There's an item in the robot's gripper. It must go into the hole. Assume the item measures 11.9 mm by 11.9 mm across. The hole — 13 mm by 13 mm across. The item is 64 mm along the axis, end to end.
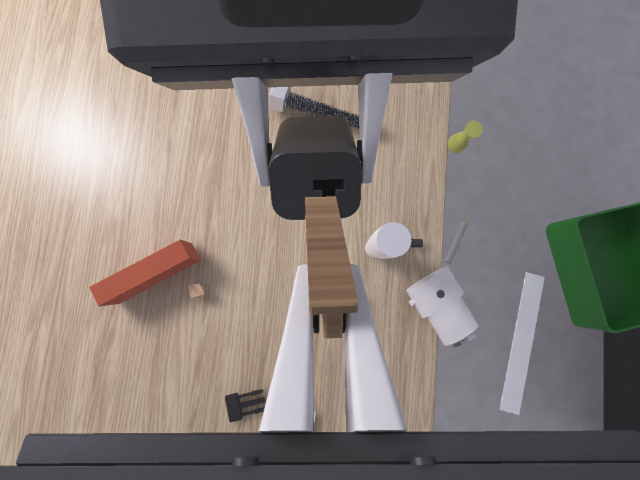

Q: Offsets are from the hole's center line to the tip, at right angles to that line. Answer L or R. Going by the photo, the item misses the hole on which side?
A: L

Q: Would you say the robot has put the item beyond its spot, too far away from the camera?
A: No

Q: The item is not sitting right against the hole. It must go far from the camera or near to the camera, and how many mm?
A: Far from the camera, by 1 mm.

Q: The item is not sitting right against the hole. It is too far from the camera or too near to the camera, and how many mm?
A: Too near to the camera, by 1 mm.

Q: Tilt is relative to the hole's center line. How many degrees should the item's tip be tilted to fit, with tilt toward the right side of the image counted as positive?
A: 2.2°

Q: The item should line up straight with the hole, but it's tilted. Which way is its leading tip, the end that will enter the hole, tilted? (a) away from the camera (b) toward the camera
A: a

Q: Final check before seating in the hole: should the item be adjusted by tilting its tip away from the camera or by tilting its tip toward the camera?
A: It should be adjusted by tilting its tip 2.7° toward the camera.

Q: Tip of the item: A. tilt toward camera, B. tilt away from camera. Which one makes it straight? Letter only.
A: A
